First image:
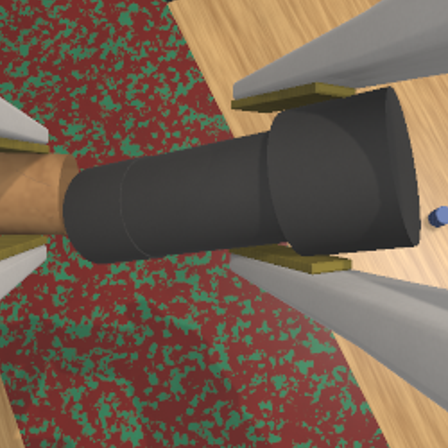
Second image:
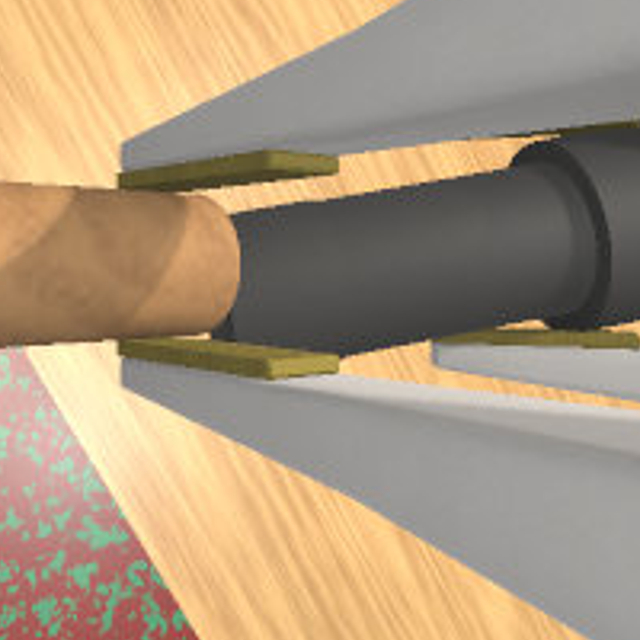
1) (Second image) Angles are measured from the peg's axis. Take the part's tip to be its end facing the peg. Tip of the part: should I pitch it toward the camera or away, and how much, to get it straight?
Toward, 32°
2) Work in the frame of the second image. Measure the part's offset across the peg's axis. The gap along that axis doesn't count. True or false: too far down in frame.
True
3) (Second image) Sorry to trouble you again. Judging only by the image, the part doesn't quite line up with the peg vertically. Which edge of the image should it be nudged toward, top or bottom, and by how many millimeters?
Top, 6.3 mm
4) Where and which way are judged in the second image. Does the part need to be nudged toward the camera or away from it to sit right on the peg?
Toward it
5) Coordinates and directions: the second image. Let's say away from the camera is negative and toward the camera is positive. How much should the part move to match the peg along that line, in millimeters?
+4.1 mm
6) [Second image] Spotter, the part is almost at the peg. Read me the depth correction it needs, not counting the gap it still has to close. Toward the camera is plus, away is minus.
+4.1 mm
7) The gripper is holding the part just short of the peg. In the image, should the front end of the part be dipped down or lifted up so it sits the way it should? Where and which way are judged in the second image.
up
